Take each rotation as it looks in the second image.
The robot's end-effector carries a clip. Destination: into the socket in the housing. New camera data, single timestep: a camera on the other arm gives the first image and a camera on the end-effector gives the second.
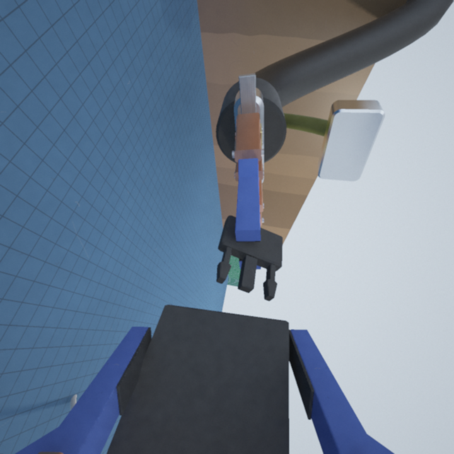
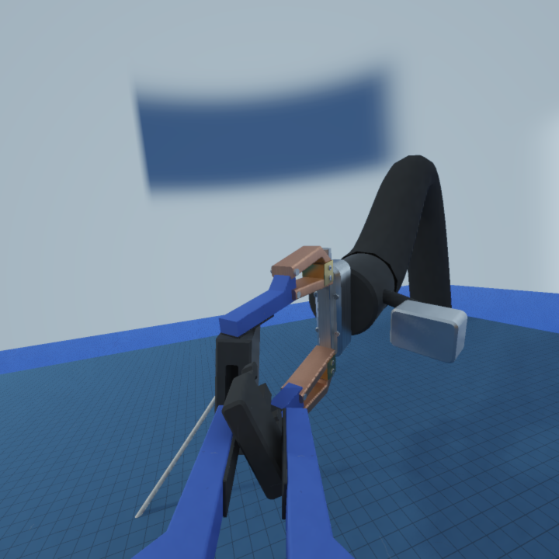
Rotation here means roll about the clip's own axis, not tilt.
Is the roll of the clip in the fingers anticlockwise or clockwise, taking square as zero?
anticlockwise
